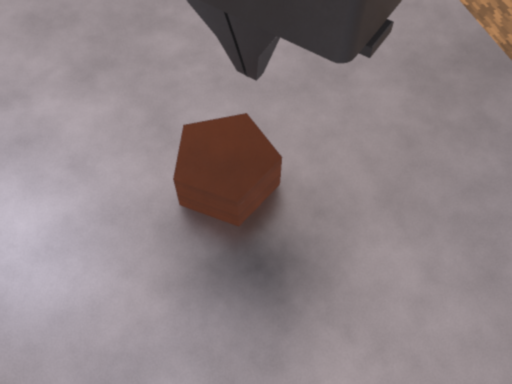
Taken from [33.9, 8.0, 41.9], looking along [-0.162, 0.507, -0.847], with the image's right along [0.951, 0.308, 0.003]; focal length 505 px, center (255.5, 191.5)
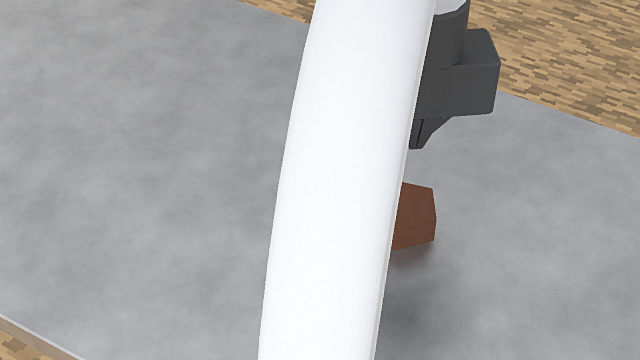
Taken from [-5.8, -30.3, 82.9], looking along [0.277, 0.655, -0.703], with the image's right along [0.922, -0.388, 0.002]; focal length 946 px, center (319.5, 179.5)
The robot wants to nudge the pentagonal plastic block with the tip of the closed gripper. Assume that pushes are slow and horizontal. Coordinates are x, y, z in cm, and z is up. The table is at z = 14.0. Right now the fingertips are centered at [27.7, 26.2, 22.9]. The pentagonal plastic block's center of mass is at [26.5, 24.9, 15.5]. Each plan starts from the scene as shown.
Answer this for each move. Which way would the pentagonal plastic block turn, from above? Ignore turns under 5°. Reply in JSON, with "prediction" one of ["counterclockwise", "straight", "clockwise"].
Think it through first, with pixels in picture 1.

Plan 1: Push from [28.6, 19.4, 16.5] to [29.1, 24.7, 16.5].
Center of mass: [225, 167]
Path: [226, 245] to [265, 171]
Looking along the push, its line passes 2.7 cm right of the center of mass.
Pushing on the right turns it counterclockwise.
Answer: {"prediction": "counterclockwise"}

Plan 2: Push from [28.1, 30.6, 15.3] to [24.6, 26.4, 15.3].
Center of mass: [225, 167]
Path: [276, 112] to [206, 145]
Looking along the push, its line passes 2.4 cm right of the center of mass.
Pushing on the right turns it counterclockwise.
Answer: {"prediction": "counterclockwise"}

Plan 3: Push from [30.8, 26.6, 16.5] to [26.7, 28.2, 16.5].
Center of mass: [225, 167]
Path: [300, 156] to [245, 120]
Looking along the push, its line passes 3.2 cm right of the center of mass.
Pushing on the right turns it counterclockwise.
Answer: {"prediction": "counterclockwise"}

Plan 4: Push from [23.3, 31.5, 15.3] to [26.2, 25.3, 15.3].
Center of mass: [225, 167]
Path: [214, 86] to [223, 163]
Looking along the push, its line passes 0.1 cm right of the center of mass.
That leaves almost no lever to turn it.
Answer: {"prediction": "straight"}

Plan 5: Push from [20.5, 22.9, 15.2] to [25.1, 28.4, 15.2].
Center of mass: [225, 167]
Path: [127, 171] to [224, 125]
Looking along the push, its line passes 3.3 cm left of the center of mass.
Pushing on the left turns it clockwise.
Answer: {"prediction": "clockwise"}
